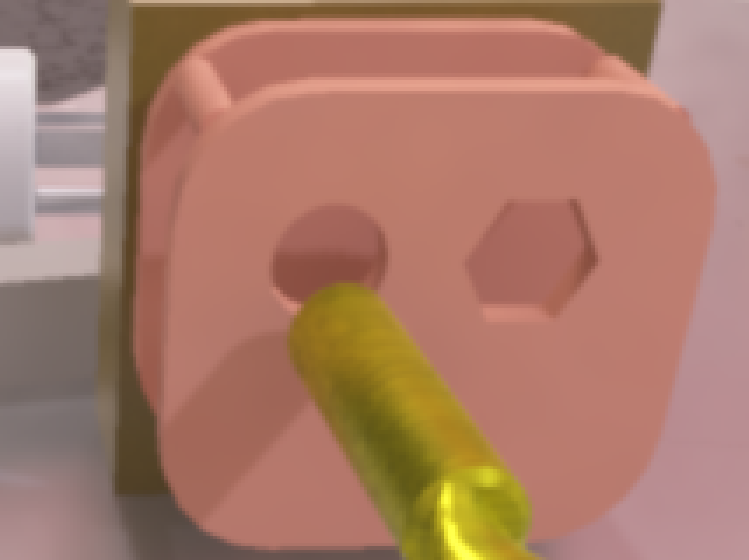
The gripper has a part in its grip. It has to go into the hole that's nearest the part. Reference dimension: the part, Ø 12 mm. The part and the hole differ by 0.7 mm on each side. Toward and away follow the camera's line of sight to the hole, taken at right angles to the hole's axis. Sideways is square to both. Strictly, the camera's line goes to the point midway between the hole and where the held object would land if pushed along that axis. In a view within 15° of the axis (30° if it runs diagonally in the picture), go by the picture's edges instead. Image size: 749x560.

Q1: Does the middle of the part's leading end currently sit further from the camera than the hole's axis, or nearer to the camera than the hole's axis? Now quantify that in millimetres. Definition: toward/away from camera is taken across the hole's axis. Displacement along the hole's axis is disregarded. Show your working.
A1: Leading end at (337, 333), hole at (329, 264)
Gap along the axis ≈ 5.7 mm
Pushed straight in, it lands at (327, 314)
Its miss has a component of 41.3 px further from the camera
Scale that way ≈ 8.21 px/mm
Offset = 41.3 / 8.21 = 5.0 mm
Final answer: 5.0 mm further
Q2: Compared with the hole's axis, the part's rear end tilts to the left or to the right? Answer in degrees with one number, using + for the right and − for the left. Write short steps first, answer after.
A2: Leading end at (337, 333)
50 mm back along its center line: (469, 533)
If it were straight, that would be at (444, 539)
The difference has a component of 24.9 px to the right
At about 11.58 px/mm, that's 24.9 / 11.58 = 2.2 mm
Its rear end leans asin(2.2 / 50) = 3° that way, so its leading end points to the left
Final answer: +3
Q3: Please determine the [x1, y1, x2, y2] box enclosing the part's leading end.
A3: [295, 290, 379, 374]
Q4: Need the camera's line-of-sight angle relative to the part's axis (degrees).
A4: 25
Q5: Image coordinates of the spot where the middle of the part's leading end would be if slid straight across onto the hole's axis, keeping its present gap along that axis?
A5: (339, 282)
